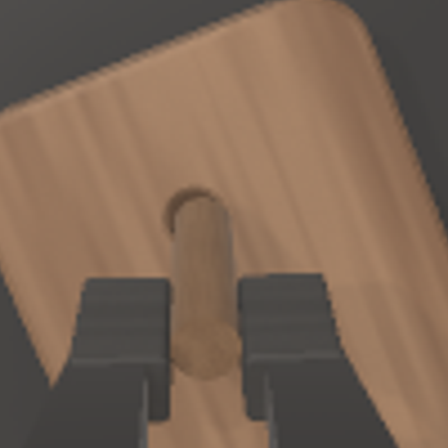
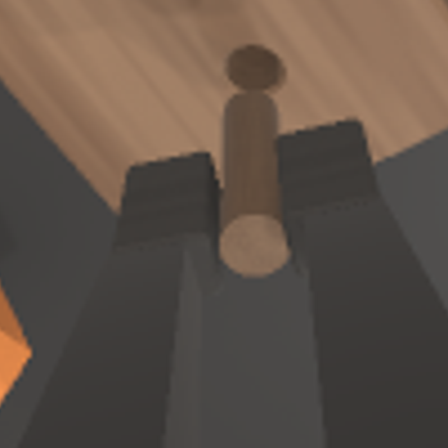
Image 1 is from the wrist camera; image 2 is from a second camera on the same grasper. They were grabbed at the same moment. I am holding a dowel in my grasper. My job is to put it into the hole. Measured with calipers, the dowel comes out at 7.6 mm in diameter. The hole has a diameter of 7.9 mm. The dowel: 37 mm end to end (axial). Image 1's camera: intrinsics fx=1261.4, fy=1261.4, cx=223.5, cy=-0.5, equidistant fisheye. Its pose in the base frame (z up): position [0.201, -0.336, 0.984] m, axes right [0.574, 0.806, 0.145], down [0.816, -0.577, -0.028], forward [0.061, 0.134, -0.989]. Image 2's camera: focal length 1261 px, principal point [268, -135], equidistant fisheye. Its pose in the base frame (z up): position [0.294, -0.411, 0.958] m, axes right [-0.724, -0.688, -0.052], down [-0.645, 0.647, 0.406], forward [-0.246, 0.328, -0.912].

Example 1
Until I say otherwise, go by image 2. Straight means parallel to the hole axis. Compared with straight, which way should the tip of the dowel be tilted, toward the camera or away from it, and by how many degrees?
Toward the camera, 13.7°

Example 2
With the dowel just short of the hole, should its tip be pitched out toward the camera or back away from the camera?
Out toward the camera

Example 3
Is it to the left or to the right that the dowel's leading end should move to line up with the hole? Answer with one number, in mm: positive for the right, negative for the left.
-0.5

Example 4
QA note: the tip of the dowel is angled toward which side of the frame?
Left

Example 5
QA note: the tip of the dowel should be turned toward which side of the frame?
Right
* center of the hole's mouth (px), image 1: [195, 219]
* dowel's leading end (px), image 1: [202, 224]
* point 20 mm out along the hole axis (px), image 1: [215, 242]
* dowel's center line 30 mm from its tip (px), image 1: [205, 320]
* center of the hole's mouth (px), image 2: [252, 72]
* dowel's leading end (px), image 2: [251, 116]
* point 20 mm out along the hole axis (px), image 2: [242, 158]
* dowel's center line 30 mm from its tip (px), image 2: [254, 216]
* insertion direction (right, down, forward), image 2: [0.05, -0.41, 0.91]
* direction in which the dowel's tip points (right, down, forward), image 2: [-0.02, -0.18, 0.98]
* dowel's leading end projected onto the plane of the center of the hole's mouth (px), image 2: [255, 76]
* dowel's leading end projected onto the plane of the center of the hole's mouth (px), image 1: [193, 214]
